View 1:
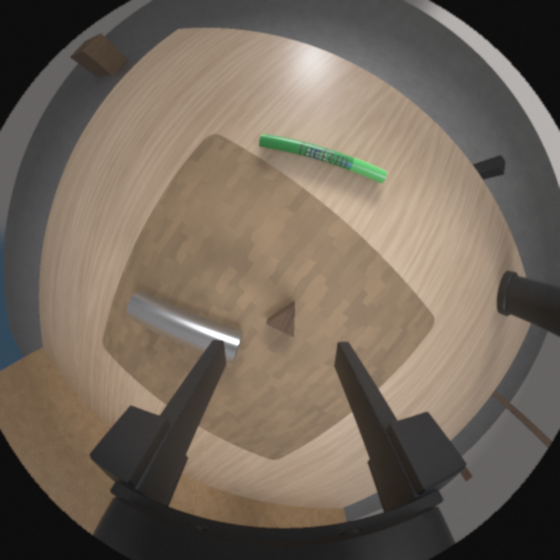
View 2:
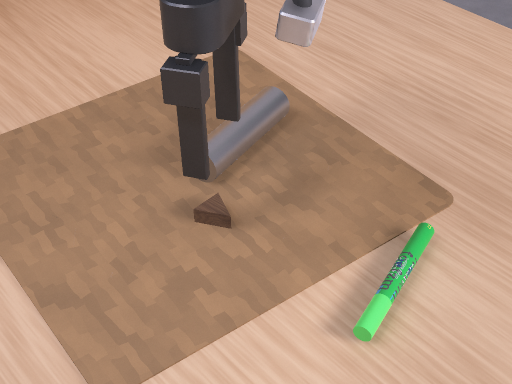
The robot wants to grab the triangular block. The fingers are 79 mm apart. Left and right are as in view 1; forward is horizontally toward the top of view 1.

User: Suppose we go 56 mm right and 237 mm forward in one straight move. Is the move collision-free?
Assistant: Yes.
